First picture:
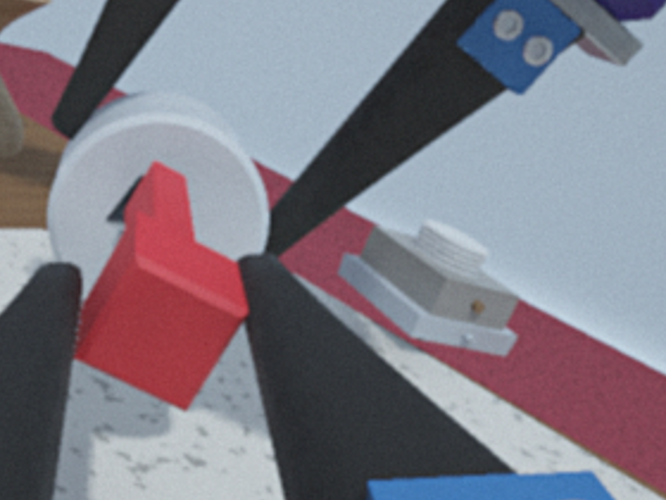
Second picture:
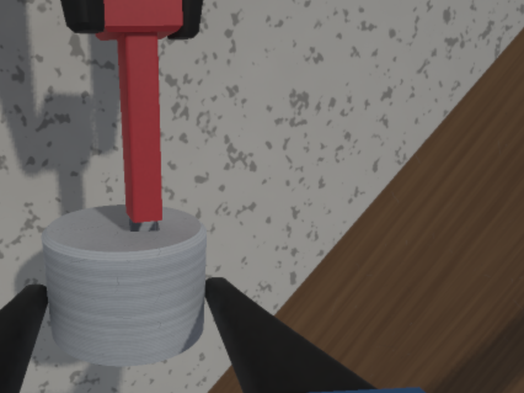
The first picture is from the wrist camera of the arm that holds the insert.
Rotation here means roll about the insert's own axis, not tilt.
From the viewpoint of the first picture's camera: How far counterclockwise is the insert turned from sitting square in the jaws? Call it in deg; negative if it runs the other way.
-31
